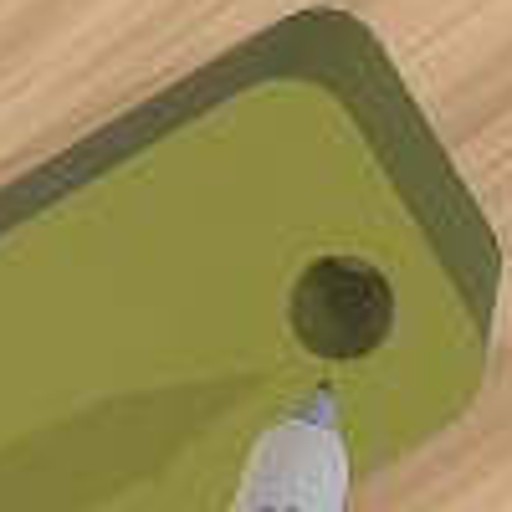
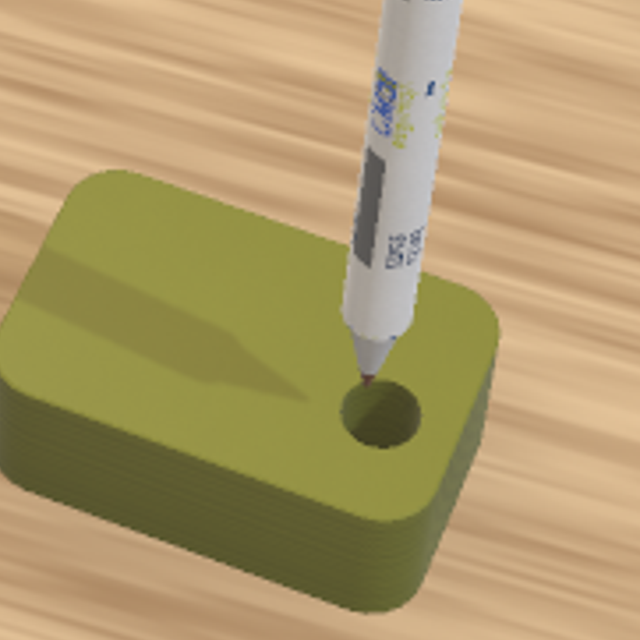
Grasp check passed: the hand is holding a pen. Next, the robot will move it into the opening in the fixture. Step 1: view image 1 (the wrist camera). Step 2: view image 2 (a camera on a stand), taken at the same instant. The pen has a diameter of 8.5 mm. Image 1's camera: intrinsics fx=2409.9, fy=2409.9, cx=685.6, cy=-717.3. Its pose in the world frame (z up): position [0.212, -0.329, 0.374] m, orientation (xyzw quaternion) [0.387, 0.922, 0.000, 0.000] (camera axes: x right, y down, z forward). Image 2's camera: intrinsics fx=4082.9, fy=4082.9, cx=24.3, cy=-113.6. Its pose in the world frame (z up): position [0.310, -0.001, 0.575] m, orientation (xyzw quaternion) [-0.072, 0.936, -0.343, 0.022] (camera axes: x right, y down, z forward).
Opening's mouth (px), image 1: (341, 308)
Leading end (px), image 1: (325, 383)
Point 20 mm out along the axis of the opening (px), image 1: (308, 405)
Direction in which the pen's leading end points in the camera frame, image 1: [-0.01, 0.00, 1.00]
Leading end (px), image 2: (366, 384)
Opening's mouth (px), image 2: (380, 413)
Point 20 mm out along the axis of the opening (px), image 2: (393, 323)
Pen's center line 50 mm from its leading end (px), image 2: (401, 143)
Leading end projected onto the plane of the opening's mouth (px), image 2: (361, 424)
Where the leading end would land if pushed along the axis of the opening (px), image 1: (339, 339)
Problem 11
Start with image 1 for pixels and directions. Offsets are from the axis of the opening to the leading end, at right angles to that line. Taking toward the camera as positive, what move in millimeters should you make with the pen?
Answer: 2.9 mm
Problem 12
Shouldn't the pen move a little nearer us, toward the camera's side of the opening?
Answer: Yes
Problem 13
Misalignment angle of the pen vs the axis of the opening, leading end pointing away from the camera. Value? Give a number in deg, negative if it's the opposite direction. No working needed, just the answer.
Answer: 0
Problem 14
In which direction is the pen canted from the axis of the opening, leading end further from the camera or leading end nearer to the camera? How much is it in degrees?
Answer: 0°
